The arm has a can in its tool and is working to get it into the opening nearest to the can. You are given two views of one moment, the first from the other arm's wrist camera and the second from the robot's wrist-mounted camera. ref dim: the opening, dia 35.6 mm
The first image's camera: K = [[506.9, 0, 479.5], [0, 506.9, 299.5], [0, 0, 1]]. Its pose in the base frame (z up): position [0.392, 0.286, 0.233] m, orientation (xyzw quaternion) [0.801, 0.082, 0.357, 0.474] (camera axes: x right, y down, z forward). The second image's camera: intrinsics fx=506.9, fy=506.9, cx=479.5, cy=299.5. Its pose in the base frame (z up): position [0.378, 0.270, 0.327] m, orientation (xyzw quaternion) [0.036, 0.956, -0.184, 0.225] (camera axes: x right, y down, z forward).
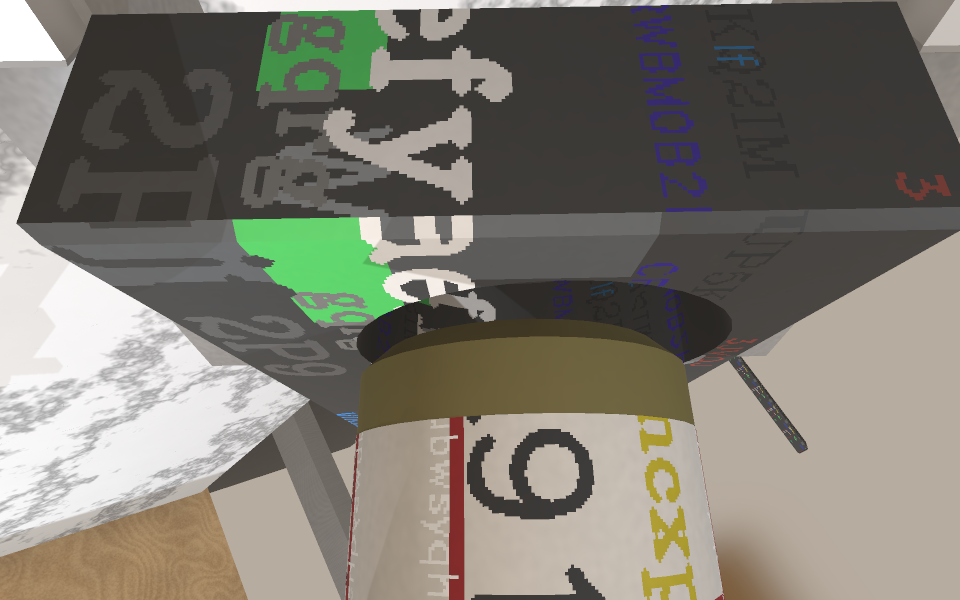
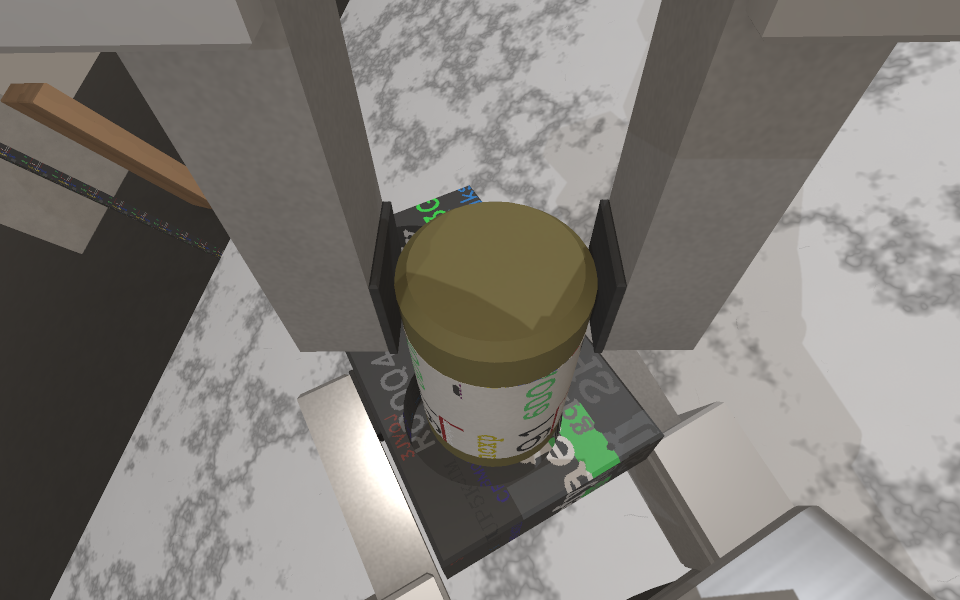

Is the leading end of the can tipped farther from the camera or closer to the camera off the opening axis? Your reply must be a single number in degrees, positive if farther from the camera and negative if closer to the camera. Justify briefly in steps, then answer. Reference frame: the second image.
Leading end at [493, 401]
30 mm back along its center line: [494, 330]
If it were straight, that would be at [494, 330]
The difference has a component of 0.0 px farther from the camera
At about 4.92 px/mm, that's 0.0 / 4.92 = 0.0 mm
Its rear end leans asin(0.0 / 30) = 0° that way
=> 0
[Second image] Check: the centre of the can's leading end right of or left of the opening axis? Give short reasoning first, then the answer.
Leading end at [493, 401], opening at [482, 404]
Gap along the axis ≈ 1.4 mm
Pushed straight in, it lands at [493, 404]
Its miss has a component of 10.4 px right
Scale that way ≈ 4.47 px/mm
Offset = 10.4 / 4.47 = 2.3 mm
=> right
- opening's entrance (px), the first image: [538, 351]
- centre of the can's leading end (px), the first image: [518, 362]
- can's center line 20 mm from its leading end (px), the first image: [529, 597]
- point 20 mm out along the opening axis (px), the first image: [551, 576]
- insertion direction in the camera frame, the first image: [-0.02, -0.93, 0.36]
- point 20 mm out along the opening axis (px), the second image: [481, 362]
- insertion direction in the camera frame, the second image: [0.01, 0.58, 0.82]
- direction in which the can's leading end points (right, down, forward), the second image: [0.01, 0.58, 0.82]
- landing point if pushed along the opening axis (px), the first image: [517, 348]
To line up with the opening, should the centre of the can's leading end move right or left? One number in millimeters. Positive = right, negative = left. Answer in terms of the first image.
2.0
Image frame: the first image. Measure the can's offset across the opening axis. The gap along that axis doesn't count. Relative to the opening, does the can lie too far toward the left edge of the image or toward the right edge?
It lies too far toward the left edge.
